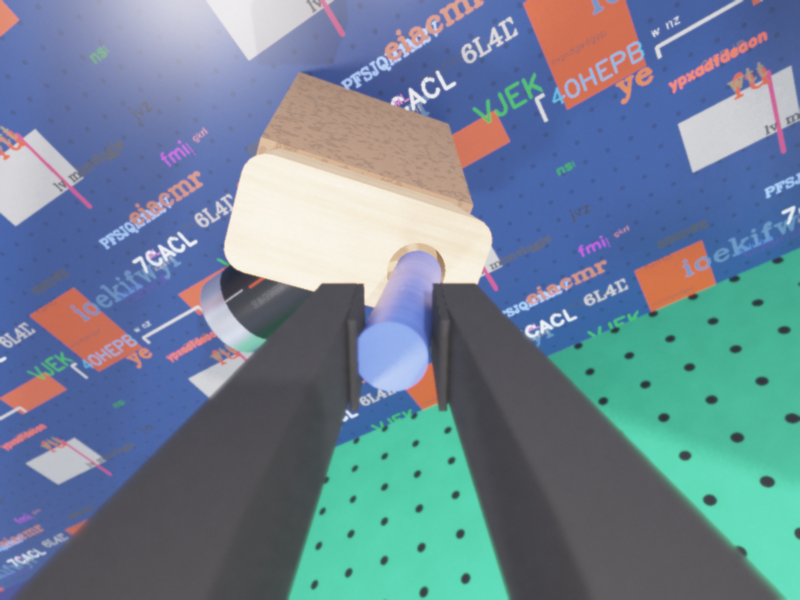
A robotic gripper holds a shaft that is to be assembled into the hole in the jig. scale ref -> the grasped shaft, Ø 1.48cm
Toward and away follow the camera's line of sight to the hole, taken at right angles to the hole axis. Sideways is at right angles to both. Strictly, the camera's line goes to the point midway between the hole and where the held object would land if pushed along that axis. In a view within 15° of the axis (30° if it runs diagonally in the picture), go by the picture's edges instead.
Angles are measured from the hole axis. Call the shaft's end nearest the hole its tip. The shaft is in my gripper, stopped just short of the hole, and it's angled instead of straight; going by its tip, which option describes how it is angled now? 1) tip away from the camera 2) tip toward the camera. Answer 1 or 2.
1
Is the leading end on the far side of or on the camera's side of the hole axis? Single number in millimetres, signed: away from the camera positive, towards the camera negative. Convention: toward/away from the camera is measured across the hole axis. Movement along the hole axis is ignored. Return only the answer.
-0.3
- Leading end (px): (417, 273)
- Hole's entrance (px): (416, 272)
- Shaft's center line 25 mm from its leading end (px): (410, 296)
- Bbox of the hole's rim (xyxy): [386, 243, 445, 300]
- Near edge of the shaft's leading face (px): (406, 253)
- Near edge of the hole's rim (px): (401, 247)
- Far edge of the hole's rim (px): (430, 296)
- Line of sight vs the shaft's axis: 15.1 degrees
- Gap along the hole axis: 2.9 mm
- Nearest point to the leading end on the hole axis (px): (417, 274)
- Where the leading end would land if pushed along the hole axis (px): (416, 271)
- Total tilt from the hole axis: 13.4 degrees
